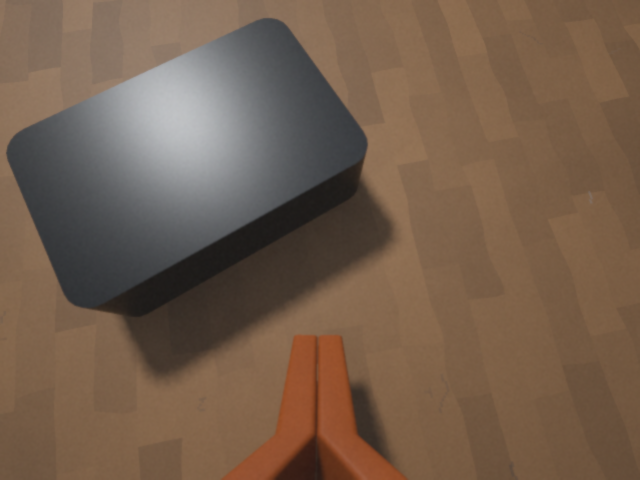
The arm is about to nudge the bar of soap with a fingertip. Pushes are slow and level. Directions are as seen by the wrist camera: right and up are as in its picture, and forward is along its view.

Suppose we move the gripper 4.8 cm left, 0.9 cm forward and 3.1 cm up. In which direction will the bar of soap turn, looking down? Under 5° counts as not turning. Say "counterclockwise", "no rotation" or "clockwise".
clockwise

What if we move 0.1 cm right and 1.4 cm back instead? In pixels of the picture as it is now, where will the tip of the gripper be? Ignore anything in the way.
(320, 383)

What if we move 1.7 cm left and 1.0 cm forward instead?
(258, 353)

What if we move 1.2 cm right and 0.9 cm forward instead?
(357, 354)
